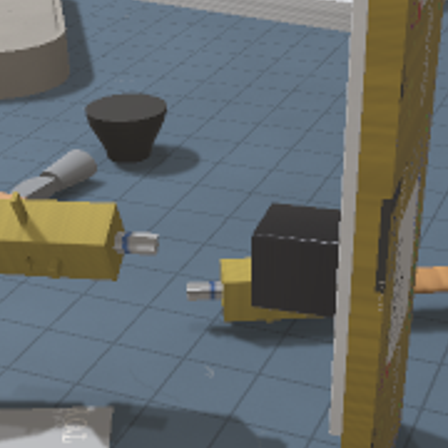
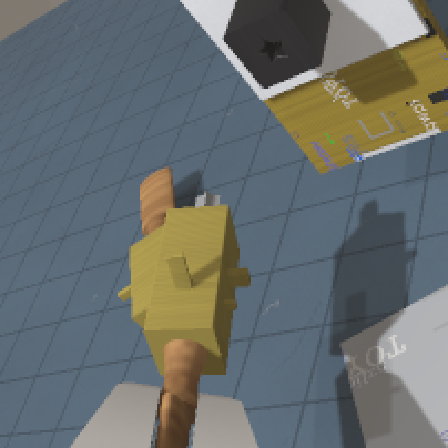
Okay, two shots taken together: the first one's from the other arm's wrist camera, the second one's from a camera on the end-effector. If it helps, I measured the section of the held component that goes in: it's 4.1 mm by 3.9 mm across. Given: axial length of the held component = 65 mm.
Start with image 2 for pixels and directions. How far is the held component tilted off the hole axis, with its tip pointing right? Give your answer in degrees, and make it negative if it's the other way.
-5

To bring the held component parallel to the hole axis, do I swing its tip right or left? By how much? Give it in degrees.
5 degrees right

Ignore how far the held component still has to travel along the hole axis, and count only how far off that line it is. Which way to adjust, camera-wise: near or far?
Near.

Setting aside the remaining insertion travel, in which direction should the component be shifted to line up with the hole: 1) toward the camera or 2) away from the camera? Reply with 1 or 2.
1

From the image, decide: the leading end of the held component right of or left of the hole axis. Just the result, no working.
left

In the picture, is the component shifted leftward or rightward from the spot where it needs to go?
It's shifted leftward.

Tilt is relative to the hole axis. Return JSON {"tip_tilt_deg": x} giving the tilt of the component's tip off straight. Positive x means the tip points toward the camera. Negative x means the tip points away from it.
{"tip_tilt_deg": -3}

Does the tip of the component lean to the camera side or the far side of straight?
It leans to the far side, by 3°.

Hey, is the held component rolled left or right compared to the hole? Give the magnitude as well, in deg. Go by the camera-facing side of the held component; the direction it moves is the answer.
Unclear from this view: somewhere between 7 degrees right and 35 degrees right. A closer look or another angle would help.
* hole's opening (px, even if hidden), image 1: [262, 254]
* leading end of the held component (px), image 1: [156, 244]
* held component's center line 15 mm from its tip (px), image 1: [82, 240]
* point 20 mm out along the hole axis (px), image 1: [151, 241]
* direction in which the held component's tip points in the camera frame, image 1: [0.97, 0.08, -0.24]
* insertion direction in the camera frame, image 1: [0.94, 0.15, -0.31]
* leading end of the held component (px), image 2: [209, 198]
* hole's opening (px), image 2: [272, 50]
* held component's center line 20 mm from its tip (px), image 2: [196, 284]
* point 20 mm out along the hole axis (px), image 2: [254, 119]
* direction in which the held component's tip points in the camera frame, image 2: [0.10, -0.80, 0.60]
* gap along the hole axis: 25 mm
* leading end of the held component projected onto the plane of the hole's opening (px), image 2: [235, 109]
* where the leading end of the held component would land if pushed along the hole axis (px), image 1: [282, 259]
